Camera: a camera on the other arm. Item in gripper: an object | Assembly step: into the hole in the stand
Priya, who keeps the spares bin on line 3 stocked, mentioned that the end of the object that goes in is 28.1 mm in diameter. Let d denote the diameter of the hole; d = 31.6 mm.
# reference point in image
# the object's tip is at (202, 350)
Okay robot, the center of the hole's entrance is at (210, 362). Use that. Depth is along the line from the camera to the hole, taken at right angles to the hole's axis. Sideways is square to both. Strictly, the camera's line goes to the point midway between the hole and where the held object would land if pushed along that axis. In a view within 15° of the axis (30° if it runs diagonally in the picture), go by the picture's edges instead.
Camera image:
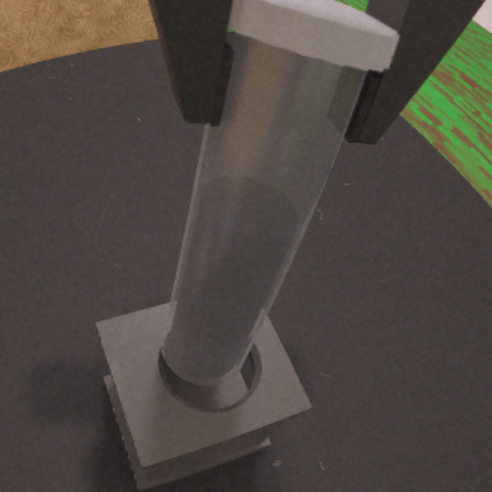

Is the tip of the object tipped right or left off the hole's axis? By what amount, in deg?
1° left
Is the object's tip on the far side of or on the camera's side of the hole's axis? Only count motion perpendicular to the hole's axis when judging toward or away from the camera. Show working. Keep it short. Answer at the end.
Tip at (202, 350), hole at (210, 362)
Gap along the axis ≈ 2.1 mm
Pushed straight in, it lands at (201, 353)
Its miss has a component of 5.8 px away from the camera
Scale that way ≈ 2.66 px/mm
Offset = 5.8 / 2.66 = 2.2 mm
Final answer: Far side
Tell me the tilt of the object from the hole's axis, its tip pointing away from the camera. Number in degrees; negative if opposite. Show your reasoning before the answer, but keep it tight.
If it were straight, the object would be seen about 28° from end-on
It's seen about 36° from end-on
Its rear end leans 36 - 28 = 8° away from the camera, so its tip points towards the camera
Final answer: -8
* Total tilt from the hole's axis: 9°
